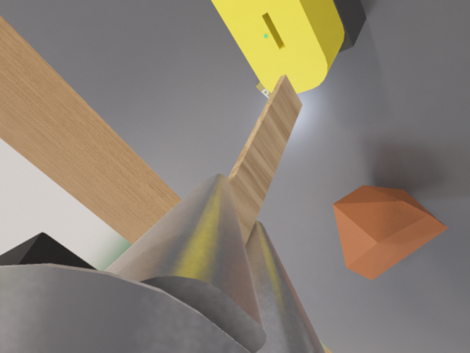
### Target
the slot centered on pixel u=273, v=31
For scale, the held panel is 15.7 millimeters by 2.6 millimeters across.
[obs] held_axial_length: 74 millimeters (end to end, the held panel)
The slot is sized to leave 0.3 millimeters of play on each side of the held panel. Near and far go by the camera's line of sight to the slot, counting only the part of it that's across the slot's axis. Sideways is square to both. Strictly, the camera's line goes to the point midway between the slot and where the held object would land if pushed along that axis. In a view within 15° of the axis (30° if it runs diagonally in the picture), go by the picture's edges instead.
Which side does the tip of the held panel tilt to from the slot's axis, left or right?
Left
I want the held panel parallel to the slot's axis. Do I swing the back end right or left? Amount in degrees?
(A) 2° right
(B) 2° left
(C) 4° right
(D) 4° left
D
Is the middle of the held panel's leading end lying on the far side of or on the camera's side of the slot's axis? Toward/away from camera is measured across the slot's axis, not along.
Far side
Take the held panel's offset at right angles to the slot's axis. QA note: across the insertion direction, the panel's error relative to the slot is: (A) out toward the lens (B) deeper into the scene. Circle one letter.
B
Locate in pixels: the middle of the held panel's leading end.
[291, 90]
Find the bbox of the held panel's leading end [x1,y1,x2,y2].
[280, 73, 302, 106]
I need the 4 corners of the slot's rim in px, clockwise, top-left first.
[261, 15], [267, 12], [285, 46], [279, 49]
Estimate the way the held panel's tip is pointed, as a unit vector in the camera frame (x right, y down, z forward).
[0.38, -0.76, 0.53]
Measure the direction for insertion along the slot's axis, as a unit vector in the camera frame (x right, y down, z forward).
[0.44, -0.72, 0.54]
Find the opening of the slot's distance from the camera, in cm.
14.6 cm
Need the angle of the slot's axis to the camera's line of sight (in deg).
32°
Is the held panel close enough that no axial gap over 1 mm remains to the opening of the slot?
No
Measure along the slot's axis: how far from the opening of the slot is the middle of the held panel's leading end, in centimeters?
2.21 cm
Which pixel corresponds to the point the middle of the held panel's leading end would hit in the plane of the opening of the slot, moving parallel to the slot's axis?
[308, 63]
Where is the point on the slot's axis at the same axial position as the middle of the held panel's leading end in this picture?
[253, 56]
